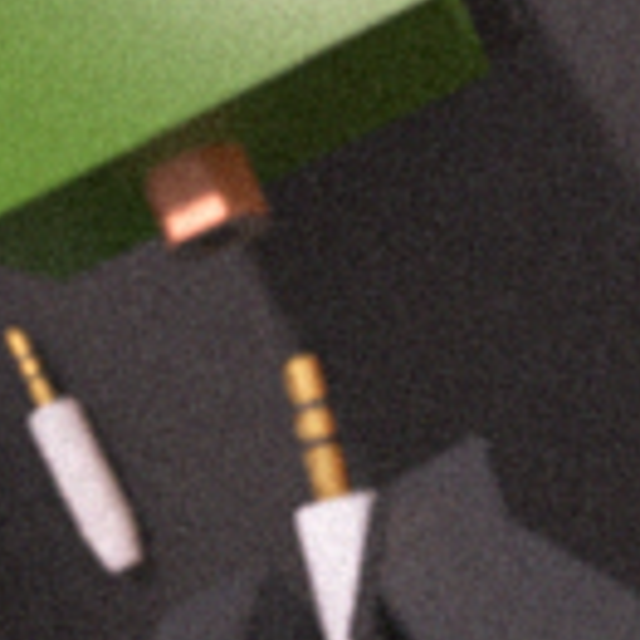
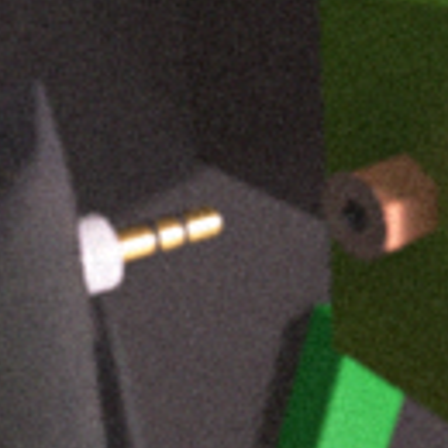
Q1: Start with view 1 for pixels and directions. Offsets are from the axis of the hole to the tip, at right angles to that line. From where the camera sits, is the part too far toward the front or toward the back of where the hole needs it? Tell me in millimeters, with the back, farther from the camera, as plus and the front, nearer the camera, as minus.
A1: +9 mm

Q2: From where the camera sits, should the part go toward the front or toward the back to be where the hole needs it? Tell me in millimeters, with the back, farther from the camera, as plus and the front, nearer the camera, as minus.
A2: -9 mm

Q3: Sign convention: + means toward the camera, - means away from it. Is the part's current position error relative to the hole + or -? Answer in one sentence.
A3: The error is -.

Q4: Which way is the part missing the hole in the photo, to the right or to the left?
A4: It's missing it to the right.

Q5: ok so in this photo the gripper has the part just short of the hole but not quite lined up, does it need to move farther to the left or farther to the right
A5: farther to the left

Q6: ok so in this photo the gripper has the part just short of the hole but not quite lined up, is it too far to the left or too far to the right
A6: too far to the right

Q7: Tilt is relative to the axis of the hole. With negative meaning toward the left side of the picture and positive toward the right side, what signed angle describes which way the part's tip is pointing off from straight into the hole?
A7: +7.5°

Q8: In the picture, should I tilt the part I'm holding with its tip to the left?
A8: Yes
